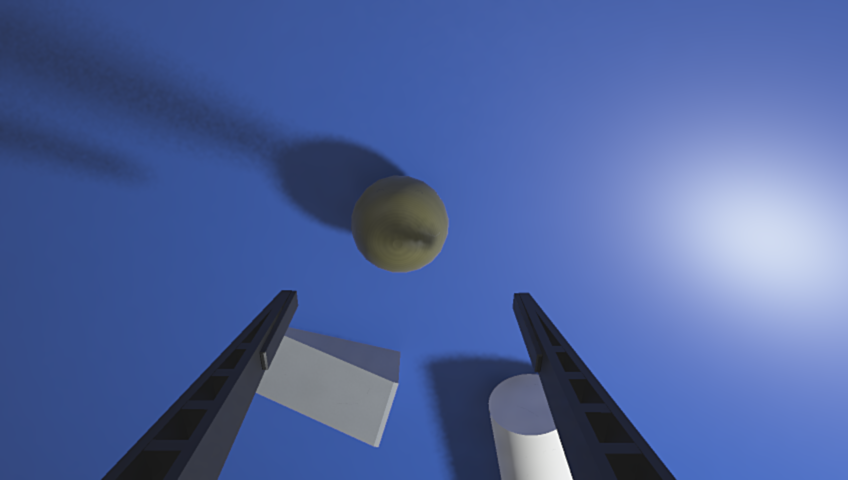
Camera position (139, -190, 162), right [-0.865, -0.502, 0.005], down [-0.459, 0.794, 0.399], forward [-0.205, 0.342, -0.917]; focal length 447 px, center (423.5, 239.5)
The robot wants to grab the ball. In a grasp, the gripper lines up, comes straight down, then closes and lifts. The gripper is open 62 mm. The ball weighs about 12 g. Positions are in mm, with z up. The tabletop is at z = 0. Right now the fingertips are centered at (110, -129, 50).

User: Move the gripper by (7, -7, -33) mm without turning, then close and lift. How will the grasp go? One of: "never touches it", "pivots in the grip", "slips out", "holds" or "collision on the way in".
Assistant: holds

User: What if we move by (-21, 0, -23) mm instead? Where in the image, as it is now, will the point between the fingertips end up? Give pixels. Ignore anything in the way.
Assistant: (461, 291)
